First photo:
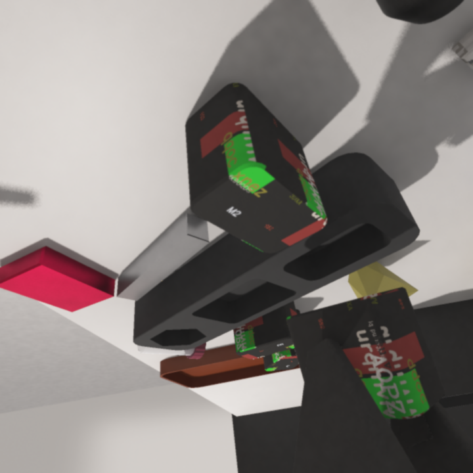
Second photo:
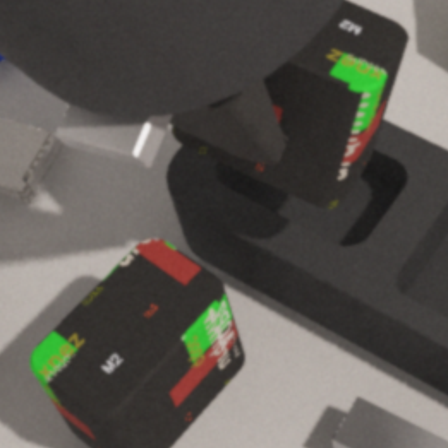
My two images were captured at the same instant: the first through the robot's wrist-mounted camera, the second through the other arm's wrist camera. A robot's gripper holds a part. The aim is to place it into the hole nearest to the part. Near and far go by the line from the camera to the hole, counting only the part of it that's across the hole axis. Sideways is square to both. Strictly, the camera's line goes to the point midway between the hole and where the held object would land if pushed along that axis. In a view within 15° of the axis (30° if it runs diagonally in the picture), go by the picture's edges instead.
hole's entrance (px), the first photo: [335, 255]
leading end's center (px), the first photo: [341, 302]
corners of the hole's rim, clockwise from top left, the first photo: [277, 268], [365, 219], [396, 241], [313, 282]
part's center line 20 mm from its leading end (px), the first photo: [359, 355]
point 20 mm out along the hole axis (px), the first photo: [349, 296]
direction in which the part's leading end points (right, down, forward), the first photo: [-0.24, -0.93, 0.27]
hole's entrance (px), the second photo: [310, 173]
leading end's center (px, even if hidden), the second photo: [272, 143]
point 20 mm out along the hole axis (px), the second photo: [303, 126]
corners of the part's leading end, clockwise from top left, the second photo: [216, 78], [373, 148], [333, 213], [168, 138]
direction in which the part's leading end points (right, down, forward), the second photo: [-0.23, 0.66, 0.72]
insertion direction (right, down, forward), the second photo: [0.05, 0.53, 0.85]
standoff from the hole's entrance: 0.0254 m
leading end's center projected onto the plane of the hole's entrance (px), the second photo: [284, 202]
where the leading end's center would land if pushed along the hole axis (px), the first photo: [324, 248]
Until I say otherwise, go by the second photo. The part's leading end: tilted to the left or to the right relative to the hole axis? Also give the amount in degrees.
18° left
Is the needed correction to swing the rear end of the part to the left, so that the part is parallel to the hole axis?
yes
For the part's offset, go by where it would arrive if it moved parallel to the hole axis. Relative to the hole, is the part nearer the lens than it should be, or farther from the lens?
Nearer
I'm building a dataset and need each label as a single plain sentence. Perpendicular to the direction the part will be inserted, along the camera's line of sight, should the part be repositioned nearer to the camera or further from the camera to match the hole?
It should be repositioned further from the camera.
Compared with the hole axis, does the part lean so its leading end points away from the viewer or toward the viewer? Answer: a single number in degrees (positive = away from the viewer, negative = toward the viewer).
-8
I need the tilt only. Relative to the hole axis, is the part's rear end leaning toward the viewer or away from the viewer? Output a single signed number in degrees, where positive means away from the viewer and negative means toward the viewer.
+8
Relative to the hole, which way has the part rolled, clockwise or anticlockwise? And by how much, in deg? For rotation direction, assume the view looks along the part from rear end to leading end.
10° anticlockwise
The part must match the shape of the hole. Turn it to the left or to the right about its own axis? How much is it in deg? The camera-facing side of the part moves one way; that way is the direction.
10° left
